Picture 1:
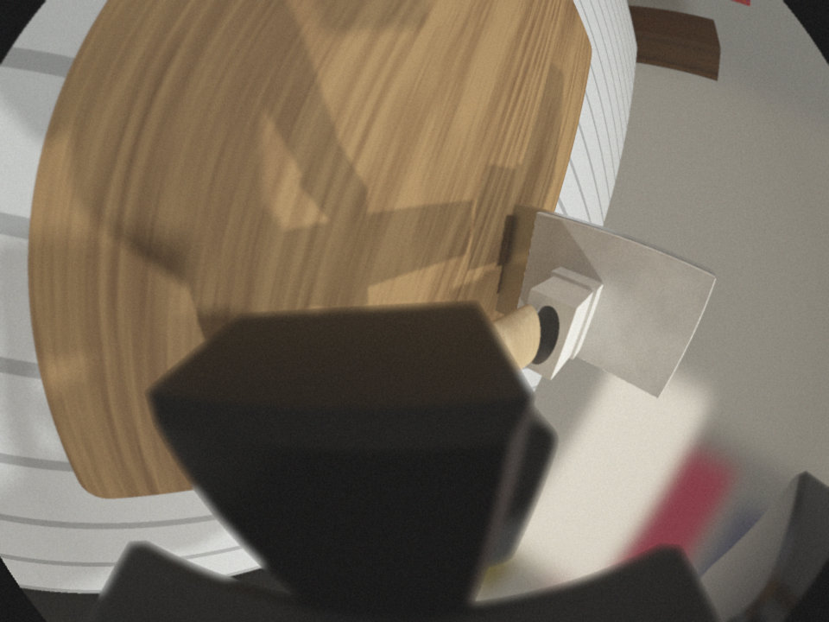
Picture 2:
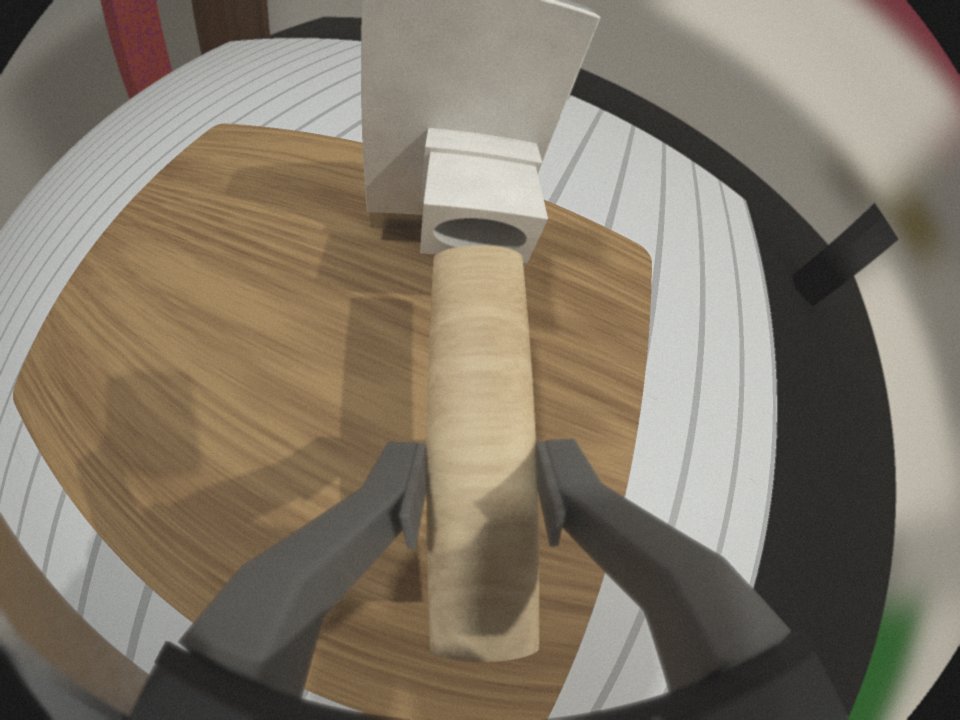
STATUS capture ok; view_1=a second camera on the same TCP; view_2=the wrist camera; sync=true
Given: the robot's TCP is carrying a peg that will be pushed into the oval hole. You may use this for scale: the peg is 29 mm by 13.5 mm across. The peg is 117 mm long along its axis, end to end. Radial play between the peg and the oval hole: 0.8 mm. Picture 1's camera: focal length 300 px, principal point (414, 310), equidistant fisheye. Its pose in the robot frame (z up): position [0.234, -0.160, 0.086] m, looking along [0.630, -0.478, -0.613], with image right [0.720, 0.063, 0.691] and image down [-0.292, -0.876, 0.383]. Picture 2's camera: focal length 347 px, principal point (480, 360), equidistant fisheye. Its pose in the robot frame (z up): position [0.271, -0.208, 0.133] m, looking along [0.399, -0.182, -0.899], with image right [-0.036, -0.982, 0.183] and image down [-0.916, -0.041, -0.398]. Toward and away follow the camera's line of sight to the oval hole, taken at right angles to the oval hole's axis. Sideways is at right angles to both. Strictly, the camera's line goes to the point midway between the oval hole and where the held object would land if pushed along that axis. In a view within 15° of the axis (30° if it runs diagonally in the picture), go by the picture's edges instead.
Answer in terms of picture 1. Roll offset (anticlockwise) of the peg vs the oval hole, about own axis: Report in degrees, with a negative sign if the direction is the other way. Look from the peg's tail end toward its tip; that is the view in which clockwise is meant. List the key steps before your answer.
Across its tip, its midline runs from (523, 363) to (529, 305)
Matched to the oval hole, that would run from (518, 360) to (534, 307)
So it's rolled about 11° anticlockwise
Final answer: 11
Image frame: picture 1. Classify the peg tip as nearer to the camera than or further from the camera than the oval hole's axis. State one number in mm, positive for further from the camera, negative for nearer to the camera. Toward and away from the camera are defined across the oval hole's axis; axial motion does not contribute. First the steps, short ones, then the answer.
Picture 1: tip at (526, 335), oval hole at (541, 336)
Picture 2: tip at (478, 258), oval hole at (480, 235)
Let g be the gap along the axis, d the offset away from picture 1's camera, and s the offset downward in picture 1
s ≈ -4.8 mm
In picture 1 it looks 4.8 mm out along the axis: 0.53 g + 0.85 d + 0.03 s = 4.8
In picture 2 it looks -1.2 mm across the axis (right is positive): 0.75 d + 0.66 s = -1.2
Solving: g = 5.1 mm, d = 2.6 mm
Final answer: 2.6
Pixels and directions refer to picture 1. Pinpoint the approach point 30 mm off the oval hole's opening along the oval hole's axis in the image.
(509, 364)
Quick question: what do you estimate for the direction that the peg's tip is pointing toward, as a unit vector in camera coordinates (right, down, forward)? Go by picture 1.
[0.76, -0.26, 0.59]
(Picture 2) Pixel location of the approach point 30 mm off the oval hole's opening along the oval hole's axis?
(484, 314)
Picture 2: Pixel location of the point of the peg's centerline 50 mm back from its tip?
(480, 412)
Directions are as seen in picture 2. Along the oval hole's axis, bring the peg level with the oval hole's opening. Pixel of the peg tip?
(477, 246)
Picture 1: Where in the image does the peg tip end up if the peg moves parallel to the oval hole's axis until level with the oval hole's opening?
(531, 331)
